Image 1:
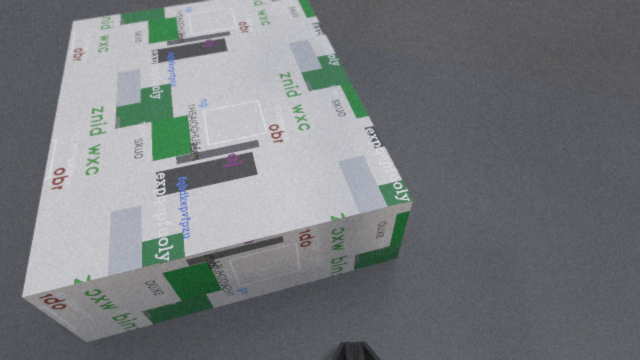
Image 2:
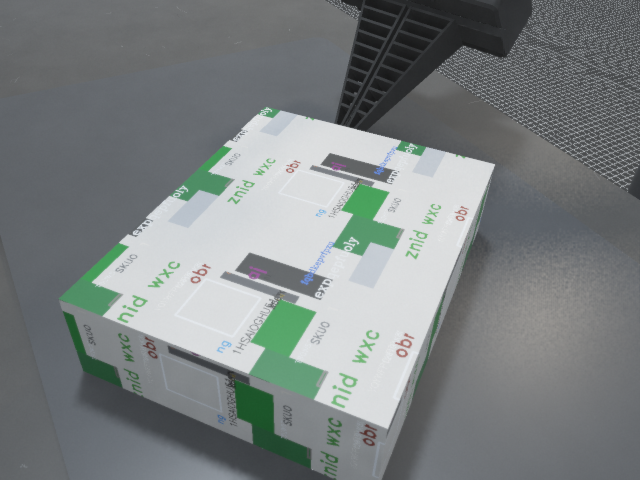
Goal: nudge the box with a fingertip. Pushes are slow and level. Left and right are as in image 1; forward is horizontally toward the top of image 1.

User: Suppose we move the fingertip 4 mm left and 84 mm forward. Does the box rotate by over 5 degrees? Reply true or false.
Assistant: true

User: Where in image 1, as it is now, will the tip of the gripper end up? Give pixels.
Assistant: (338, 182)

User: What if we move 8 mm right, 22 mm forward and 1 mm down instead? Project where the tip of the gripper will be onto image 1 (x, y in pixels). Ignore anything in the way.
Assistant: (370, 297)

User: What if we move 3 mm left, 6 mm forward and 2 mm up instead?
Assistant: (345, 334)
